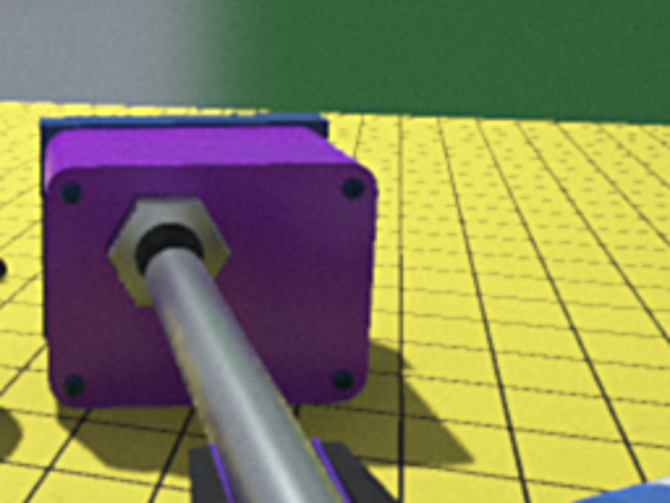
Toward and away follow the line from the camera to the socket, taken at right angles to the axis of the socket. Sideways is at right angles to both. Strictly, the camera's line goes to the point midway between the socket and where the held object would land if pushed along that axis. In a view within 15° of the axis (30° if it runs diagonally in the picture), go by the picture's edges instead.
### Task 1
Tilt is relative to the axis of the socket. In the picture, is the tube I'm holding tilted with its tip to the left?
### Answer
Yes
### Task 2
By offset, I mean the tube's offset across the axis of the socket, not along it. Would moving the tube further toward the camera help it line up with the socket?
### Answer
Yes
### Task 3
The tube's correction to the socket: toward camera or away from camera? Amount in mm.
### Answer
Toward camera, 1.6 mm.
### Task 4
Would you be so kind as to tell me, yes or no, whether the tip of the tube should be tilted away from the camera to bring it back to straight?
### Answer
Yes
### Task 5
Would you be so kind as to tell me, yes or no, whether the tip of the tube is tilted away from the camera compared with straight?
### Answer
No
